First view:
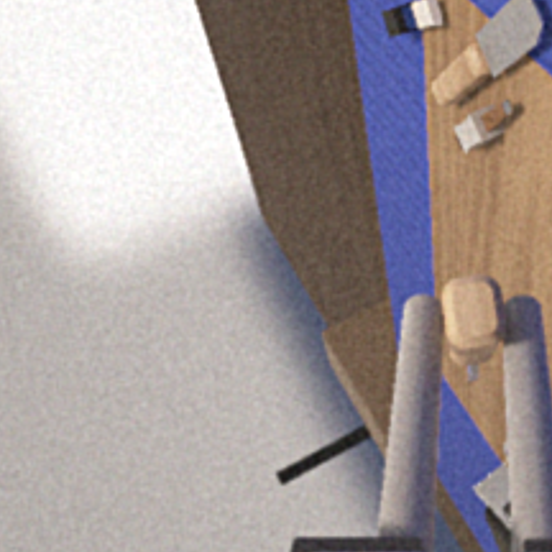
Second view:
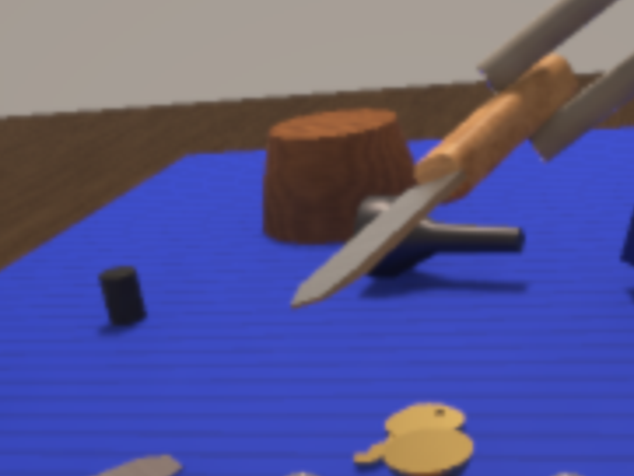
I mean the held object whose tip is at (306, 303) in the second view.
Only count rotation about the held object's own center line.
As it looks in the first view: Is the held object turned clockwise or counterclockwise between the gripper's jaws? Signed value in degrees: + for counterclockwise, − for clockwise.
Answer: 8.3

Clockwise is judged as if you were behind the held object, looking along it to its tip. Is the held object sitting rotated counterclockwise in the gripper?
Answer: Yes

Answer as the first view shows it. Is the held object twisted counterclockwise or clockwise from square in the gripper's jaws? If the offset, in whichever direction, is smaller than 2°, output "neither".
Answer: Counterclockwise

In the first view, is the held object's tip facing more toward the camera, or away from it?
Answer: Away

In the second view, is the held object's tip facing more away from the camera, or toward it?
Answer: Toward
